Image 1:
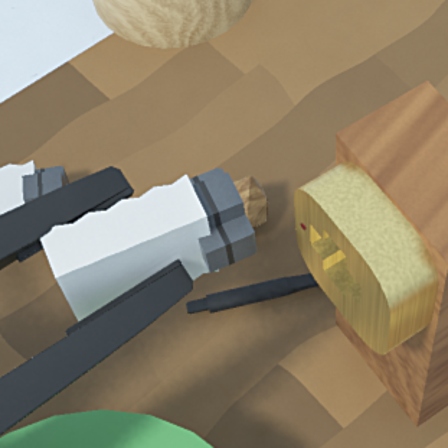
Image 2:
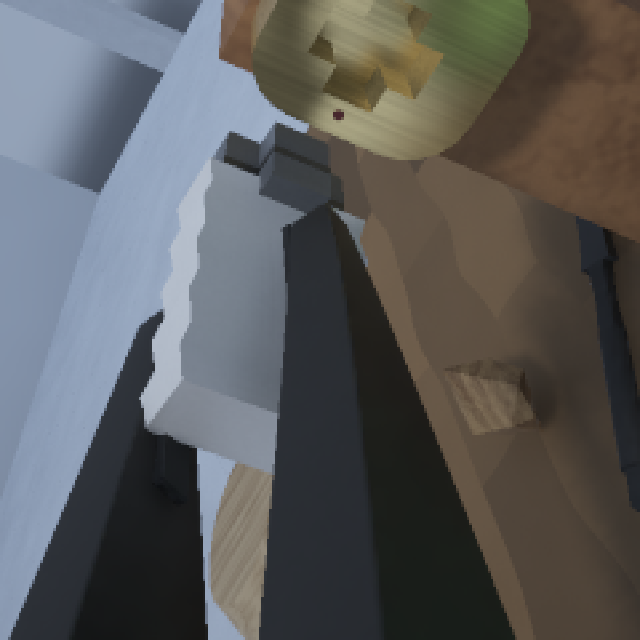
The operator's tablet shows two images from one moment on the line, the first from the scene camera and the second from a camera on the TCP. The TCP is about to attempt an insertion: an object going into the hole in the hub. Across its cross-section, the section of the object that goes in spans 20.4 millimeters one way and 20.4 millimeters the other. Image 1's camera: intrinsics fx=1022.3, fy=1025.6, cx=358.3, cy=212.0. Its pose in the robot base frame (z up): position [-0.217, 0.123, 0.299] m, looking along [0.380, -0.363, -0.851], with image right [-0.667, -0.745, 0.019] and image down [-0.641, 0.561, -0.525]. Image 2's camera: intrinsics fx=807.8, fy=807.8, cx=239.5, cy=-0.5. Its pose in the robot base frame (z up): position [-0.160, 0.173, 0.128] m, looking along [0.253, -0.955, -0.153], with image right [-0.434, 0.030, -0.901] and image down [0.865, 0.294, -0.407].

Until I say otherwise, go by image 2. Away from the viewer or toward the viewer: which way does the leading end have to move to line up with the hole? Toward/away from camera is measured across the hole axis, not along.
toward
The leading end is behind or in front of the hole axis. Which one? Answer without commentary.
behind
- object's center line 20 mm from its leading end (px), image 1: (160, 241)
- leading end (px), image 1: (239, 209)
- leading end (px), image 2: (273, 172)
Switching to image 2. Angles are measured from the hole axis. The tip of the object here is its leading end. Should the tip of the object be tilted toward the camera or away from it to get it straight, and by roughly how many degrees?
Away from the camera, 8°
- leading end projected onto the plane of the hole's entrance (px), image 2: (271, 130)
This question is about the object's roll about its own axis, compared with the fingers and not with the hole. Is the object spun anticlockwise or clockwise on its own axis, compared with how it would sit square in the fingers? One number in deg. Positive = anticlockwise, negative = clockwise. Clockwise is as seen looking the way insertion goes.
26
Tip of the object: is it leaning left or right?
Right.
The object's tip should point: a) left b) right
a
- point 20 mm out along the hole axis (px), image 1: (265, 308)
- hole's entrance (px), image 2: (375, 53)
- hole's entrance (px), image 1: (335, 264)
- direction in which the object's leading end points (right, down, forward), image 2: [0.08, -0.52, 0.85]
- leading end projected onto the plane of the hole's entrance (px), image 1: (284, 183)
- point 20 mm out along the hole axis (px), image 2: (395, 114)
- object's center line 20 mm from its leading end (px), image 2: (267, 271)
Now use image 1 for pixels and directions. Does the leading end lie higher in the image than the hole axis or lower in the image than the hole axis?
higher
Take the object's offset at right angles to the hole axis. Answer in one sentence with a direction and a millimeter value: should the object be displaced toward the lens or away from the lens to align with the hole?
It should be displaced 2 mm toward the lens.
